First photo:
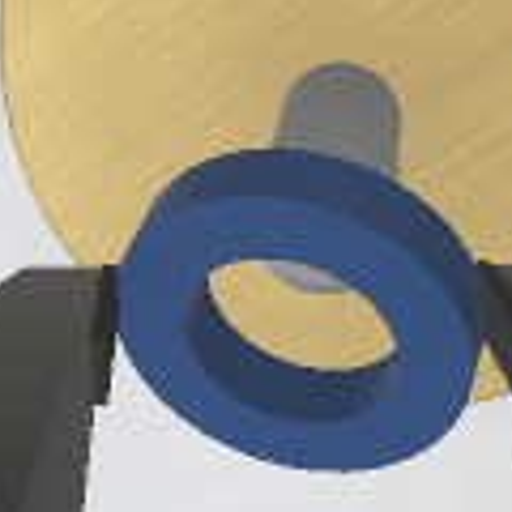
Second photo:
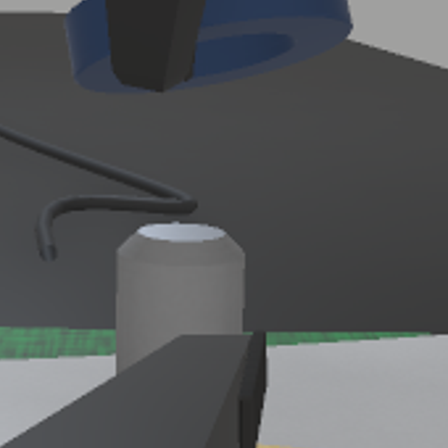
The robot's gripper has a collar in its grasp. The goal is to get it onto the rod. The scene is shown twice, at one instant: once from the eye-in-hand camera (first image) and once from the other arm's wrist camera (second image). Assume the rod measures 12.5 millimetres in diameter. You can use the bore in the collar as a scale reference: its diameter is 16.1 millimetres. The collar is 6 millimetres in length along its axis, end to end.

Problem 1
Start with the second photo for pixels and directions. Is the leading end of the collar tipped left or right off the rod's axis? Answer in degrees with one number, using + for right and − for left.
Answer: 13
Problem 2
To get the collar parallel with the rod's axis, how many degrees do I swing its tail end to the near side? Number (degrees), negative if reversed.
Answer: 17
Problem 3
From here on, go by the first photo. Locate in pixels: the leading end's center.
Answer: x=309, y=291
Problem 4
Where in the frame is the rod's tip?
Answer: x=322, y=238
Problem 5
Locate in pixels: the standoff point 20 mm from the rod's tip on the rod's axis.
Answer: x=306, y=341
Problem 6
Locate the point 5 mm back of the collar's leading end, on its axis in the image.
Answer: x=291, y=336
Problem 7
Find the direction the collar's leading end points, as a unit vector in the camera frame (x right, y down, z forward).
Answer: [0.31, -0.54, 0.78]
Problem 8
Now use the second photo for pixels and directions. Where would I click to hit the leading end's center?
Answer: x=214, y=57
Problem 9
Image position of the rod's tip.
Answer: x=181, y=231
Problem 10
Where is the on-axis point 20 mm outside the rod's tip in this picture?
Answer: x=188, y=27
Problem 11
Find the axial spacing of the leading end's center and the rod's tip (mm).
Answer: 17.2 mm
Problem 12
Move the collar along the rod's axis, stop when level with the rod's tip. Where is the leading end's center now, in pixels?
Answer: x=208, y=234
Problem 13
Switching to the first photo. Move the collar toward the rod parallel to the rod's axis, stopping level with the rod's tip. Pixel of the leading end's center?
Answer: x=323, y=207
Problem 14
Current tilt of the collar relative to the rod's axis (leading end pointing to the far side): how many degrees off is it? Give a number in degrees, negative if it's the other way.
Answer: -19
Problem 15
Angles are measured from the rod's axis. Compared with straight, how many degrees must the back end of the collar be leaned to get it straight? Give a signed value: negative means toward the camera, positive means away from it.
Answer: -19°
